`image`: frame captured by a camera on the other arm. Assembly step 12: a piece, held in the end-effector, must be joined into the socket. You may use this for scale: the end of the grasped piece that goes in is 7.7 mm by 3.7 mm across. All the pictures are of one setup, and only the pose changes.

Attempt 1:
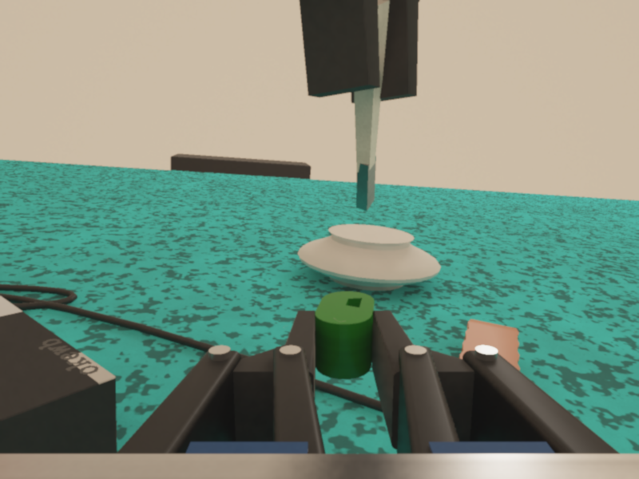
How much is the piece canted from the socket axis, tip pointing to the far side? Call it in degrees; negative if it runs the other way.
20
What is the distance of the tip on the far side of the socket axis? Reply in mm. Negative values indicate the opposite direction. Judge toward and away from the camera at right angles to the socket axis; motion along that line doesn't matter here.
10.0
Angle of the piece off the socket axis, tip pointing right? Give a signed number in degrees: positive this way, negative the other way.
-1

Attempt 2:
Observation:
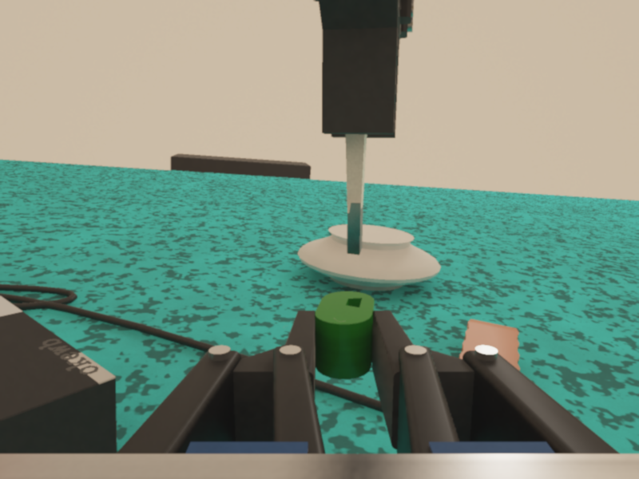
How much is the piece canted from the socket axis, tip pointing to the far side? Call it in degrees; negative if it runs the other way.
0
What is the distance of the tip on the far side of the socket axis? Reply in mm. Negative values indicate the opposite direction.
0.0
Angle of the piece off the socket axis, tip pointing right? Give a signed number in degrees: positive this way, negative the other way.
0

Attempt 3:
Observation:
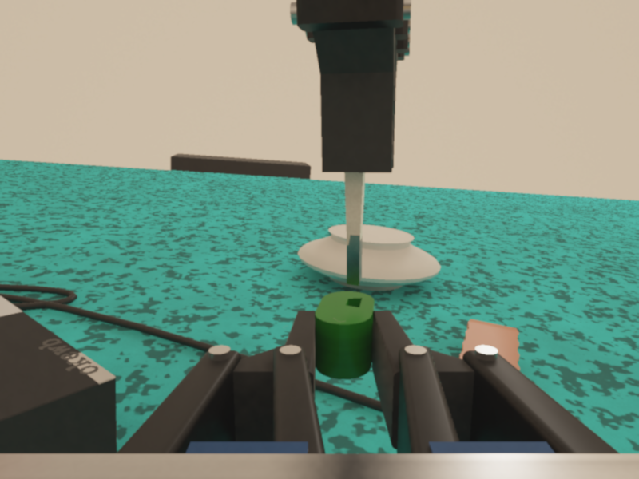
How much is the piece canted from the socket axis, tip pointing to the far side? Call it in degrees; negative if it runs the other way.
0
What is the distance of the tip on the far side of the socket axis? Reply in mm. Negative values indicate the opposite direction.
0.0
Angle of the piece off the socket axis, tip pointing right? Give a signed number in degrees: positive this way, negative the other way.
0

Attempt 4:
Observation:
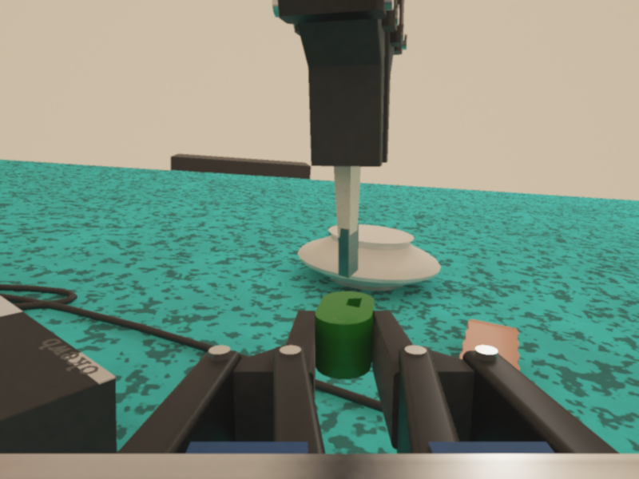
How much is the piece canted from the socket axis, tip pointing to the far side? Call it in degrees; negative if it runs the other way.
4
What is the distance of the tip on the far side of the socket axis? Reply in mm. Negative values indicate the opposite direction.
2.8
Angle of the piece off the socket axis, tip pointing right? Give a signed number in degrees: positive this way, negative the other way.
0

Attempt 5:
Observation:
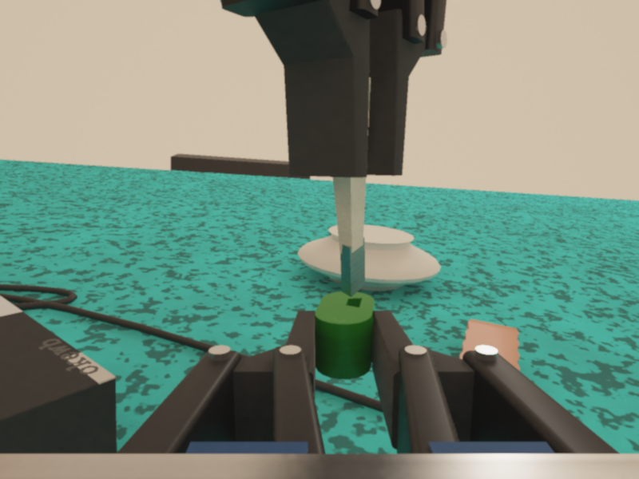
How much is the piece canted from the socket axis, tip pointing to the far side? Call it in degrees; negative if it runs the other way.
11
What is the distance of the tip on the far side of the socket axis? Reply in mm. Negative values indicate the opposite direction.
-8.4
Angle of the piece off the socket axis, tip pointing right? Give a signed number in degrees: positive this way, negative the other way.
2

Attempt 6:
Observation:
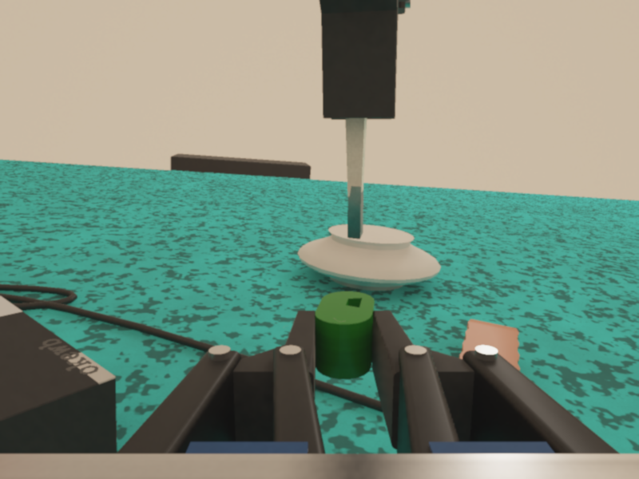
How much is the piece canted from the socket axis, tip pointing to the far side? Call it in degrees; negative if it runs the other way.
0
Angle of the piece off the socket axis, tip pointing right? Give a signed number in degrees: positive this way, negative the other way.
0

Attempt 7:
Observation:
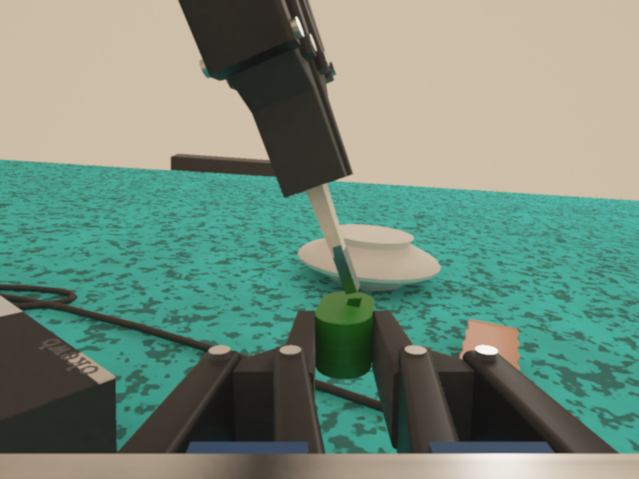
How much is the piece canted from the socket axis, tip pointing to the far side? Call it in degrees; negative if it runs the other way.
-6
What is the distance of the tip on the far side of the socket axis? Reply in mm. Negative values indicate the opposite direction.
1.8
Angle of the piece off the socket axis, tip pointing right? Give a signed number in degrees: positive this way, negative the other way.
19

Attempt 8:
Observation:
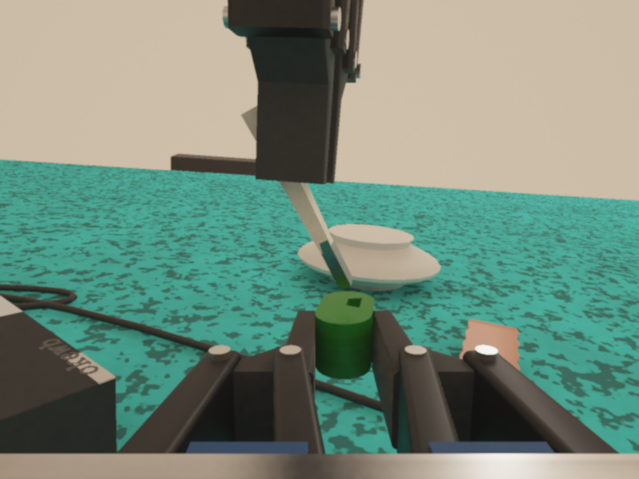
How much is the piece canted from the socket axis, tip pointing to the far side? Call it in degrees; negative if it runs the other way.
-3
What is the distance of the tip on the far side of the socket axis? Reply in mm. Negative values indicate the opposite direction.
-2.2
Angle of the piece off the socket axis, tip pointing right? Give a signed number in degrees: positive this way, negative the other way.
27
